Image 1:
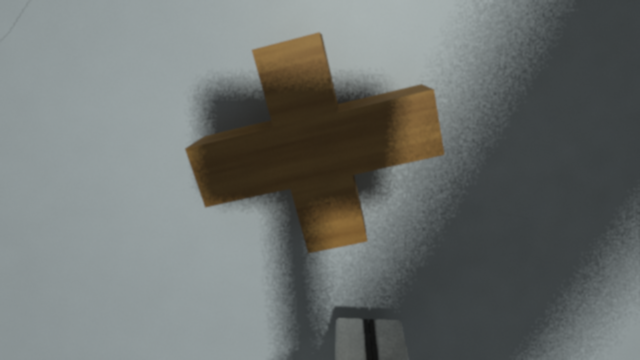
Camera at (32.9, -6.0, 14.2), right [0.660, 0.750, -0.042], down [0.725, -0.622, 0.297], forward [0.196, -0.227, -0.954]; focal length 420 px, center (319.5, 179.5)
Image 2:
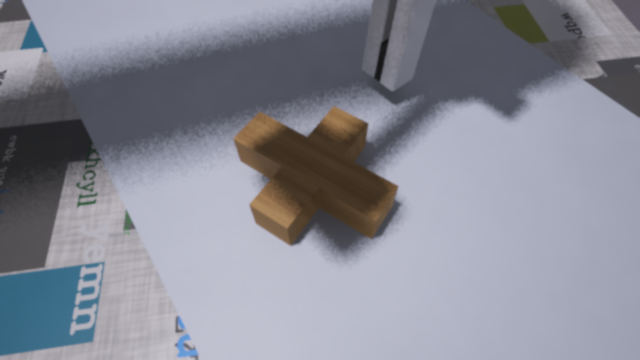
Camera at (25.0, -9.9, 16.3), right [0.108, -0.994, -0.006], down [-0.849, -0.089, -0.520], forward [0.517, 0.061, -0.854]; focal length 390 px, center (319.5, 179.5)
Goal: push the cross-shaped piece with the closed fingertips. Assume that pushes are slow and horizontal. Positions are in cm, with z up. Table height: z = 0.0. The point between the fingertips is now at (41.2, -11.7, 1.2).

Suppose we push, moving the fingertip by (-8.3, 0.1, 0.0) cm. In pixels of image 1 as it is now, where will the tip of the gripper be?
(206, 169)

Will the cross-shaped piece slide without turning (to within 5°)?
No
